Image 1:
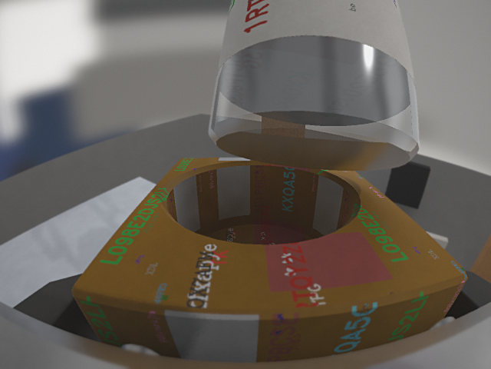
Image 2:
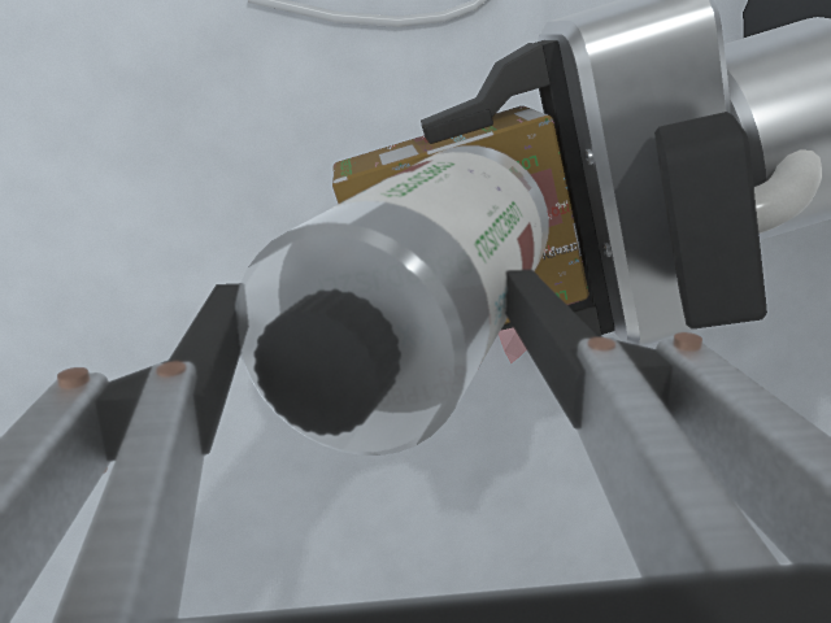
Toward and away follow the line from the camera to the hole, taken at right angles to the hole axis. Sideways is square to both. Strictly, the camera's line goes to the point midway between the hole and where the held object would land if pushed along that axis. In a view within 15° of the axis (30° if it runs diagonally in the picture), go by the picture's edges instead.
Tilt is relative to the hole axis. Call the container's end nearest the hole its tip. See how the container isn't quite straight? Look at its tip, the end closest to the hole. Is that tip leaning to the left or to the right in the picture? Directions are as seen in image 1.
Left
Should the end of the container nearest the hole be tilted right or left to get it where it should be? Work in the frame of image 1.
right
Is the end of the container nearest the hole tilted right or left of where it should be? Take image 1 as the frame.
left
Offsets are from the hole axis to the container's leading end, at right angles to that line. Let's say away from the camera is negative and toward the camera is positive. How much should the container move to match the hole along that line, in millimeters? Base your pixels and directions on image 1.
-5.5 mm
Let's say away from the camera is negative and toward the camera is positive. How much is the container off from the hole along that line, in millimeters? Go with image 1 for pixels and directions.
+5.5 mm
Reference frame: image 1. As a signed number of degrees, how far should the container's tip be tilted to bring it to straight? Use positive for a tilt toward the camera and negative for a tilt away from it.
-24.1°
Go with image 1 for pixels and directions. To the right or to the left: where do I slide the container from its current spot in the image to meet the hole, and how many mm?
To the left, 13.0 mm
